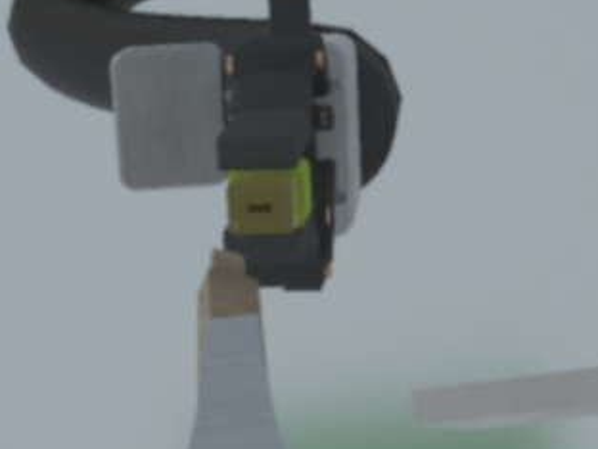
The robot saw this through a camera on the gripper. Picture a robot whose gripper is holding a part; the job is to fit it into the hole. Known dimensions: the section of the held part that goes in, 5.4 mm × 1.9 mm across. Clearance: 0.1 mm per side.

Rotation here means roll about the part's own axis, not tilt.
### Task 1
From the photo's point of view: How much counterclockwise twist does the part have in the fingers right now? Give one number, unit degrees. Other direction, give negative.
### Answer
-25.6
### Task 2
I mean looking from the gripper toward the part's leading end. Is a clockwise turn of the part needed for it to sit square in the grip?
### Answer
no
